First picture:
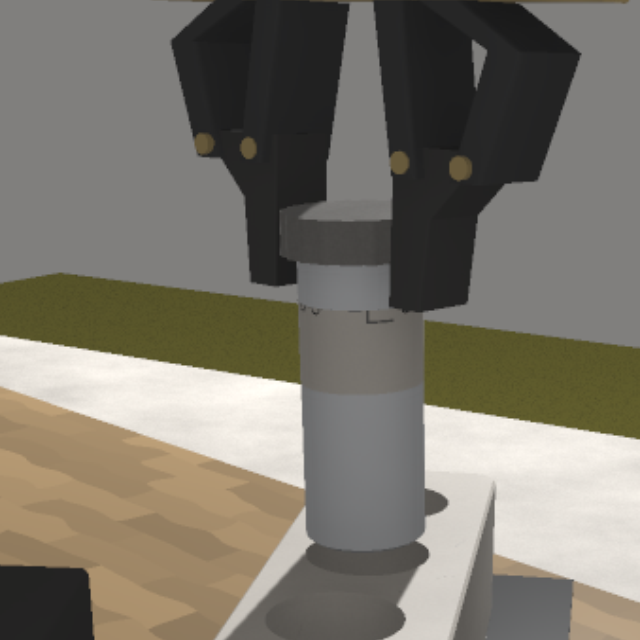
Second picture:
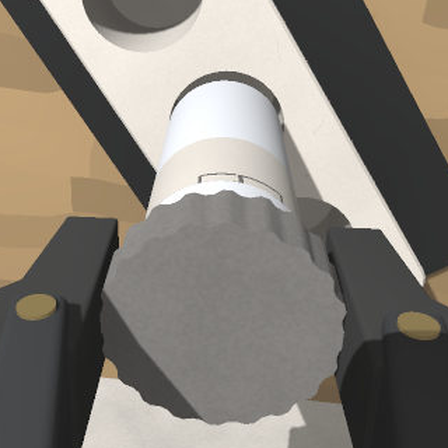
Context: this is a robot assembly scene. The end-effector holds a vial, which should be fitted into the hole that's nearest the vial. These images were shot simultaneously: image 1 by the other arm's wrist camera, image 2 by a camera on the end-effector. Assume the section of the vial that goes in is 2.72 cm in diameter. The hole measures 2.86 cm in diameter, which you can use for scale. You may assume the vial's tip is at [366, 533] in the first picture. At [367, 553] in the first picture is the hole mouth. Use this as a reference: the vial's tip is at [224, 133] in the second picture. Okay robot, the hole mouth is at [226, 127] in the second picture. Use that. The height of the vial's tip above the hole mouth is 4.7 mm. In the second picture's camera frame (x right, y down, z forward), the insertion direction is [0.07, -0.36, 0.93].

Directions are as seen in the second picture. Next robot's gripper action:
It's lined up and straight, so guide it straight in.
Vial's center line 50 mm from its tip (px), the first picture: [361, 318]
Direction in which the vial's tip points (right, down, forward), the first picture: [0.01, 0.96, 0.28]
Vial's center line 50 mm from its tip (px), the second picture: [222, 241]
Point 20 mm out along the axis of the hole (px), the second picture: [226, 157]
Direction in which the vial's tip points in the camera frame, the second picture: [0.08, -0.40, 0.91]
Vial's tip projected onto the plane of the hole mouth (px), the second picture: [224, 127]
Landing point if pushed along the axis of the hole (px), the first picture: [365, 552]
